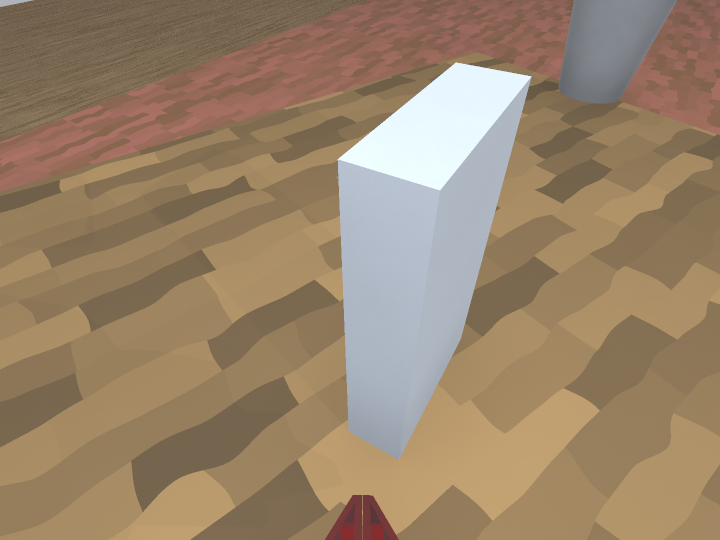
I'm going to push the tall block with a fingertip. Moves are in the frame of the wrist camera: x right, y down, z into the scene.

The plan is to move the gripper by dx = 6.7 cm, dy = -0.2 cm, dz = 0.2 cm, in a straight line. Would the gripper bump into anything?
No.
